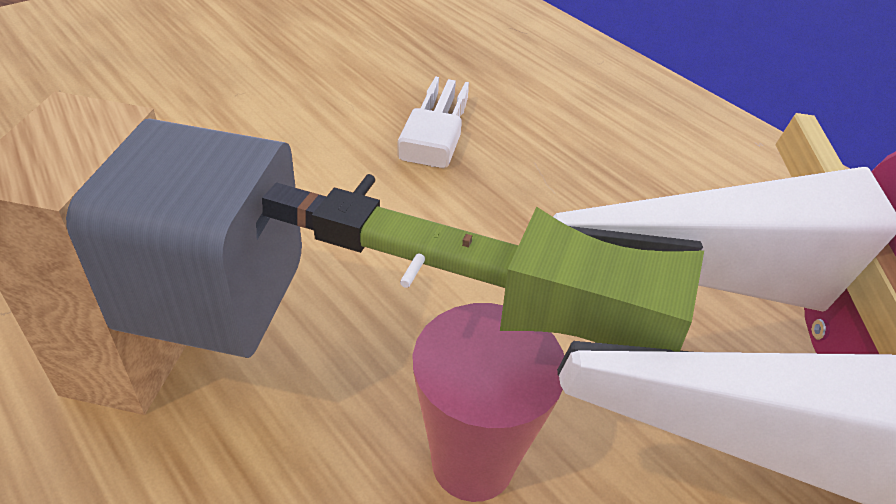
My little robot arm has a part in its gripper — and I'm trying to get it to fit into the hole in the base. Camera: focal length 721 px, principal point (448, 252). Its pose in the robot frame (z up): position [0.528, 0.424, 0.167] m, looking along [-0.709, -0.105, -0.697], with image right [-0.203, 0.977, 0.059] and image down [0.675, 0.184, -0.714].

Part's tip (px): (270, 197)
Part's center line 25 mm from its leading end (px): (379, 228)
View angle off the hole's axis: 69 deg
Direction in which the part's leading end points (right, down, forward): [-0.93, -0.27, 0.24]
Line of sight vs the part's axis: 62 deg
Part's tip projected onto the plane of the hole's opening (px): (257, 195)

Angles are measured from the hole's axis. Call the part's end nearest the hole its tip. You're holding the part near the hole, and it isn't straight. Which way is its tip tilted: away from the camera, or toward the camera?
away

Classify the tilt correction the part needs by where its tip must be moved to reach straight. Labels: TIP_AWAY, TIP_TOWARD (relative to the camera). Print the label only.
TIP_TOWARD

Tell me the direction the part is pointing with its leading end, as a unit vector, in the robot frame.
[-0.16, -0.99, -0.03]

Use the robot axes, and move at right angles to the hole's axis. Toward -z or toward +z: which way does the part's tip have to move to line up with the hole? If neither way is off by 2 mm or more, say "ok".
-z

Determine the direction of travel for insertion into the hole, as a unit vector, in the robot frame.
[0.00, -1.00, 0.00]

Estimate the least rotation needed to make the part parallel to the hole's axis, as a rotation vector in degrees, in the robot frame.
[-2, 0, 9]

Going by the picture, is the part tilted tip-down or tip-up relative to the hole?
tip-up

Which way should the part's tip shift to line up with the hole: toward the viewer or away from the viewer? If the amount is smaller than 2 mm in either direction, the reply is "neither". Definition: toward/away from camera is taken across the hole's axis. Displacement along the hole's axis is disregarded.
Away
